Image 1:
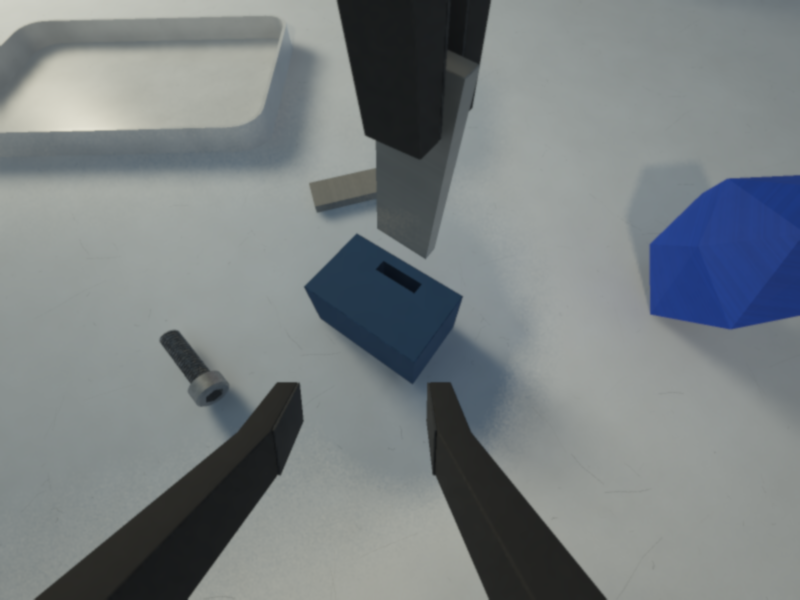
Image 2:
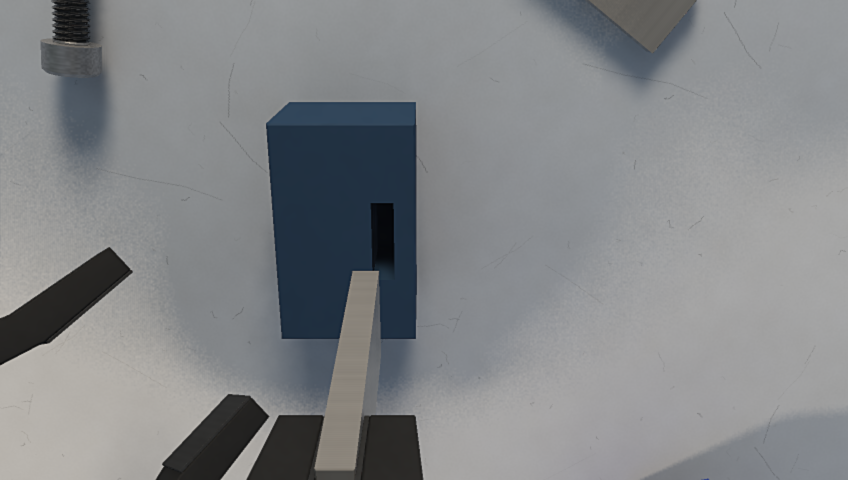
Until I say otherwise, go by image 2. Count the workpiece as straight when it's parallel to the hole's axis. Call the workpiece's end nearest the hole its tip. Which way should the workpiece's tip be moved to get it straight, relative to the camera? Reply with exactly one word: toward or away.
away
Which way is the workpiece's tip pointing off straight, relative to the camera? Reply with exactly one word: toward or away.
toward
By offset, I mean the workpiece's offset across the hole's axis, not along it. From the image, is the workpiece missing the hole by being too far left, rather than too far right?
Yes
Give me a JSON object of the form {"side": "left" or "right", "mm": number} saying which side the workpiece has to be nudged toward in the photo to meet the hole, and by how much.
{"side": "right", "mm": 1.0}
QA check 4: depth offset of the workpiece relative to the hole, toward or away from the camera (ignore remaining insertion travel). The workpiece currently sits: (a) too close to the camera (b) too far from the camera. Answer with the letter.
b
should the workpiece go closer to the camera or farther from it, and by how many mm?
closer to the camera, 5.4 mm
